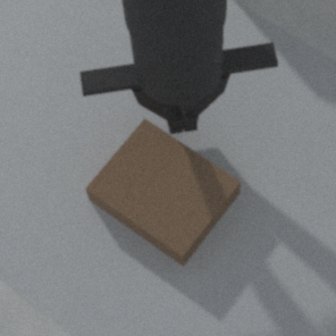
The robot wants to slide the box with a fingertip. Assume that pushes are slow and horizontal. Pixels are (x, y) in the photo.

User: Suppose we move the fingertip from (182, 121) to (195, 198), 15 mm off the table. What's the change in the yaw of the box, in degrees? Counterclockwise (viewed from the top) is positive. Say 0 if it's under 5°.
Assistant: -23

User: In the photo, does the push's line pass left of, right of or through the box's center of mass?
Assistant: Right of it
